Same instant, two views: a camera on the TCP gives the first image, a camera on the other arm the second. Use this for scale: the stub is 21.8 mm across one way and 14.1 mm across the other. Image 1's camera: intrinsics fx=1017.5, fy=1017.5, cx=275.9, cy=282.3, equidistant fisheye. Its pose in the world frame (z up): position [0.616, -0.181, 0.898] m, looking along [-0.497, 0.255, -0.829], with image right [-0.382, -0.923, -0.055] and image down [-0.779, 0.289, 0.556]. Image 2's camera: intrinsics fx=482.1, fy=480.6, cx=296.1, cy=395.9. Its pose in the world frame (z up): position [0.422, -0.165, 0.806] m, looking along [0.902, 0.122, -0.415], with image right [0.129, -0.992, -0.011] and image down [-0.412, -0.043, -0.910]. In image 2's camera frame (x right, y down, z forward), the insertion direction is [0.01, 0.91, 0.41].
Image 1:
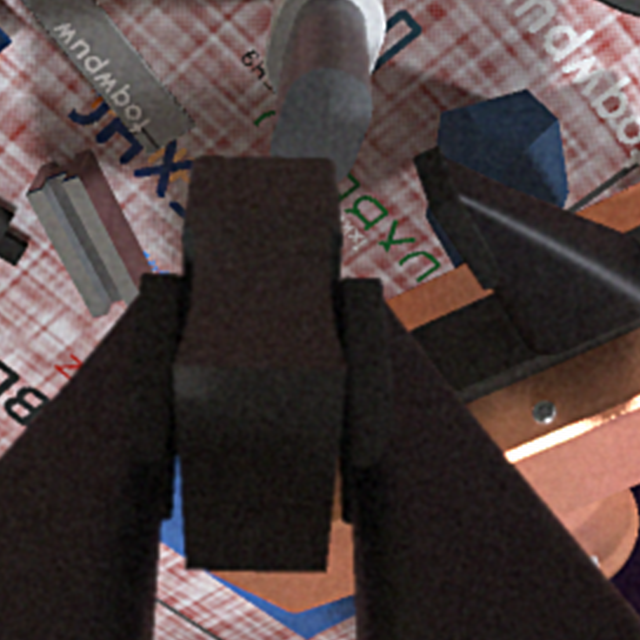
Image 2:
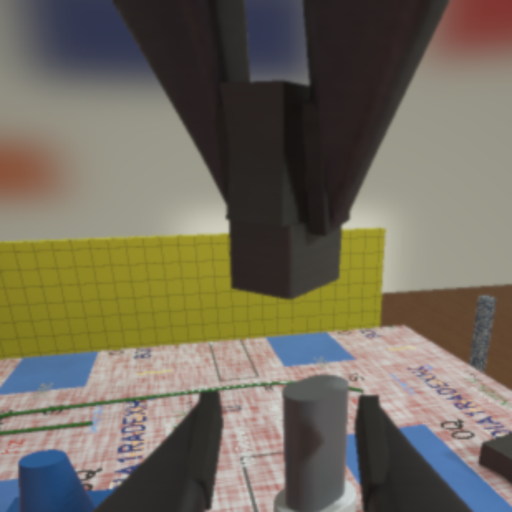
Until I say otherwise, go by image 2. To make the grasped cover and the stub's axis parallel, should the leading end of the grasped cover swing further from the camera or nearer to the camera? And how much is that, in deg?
Nearer, 3°
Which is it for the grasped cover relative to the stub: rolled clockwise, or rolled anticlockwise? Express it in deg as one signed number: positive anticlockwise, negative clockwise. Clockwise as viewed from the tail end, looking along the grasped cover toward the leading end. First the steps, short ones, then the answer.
Across its leading end, its midline runs from (258, 278) to (318, 289)
Matched to the stub, that would run from (264, 277) to (312, 290)
So it's rolled about 15° anticlockwise
Answer: 15
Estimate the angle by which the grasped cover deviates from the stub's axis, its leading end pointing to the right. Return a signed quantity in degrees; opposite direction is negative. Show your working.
Leading end at (287, 283)
30 mm back along its center line: (288, 160)
If it were straight, that would be at (285, 160)
The difference has a component of 4.0 px to the right
At about 4.12 px/mm, that's 4.0 / 4.12 = 1.0 mm
Its tail end leans asin(1.0 / 30) = 2° that way, so its leading end points to the left
Answer: -2
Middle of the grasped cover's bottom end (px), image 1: (262, 240)
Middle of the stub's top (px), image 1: (320, 130)
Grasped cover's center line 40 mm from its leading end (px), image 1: (258, 449)
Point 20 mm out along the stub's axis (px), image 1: (318, 189)
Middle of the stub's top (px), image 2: (315, 386)
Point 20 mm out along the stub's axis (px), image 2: (316, 320)
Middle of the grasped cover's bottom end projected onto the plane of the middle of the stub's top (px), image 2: (289, 385)
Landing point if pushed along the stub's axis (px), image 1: (274, 144)
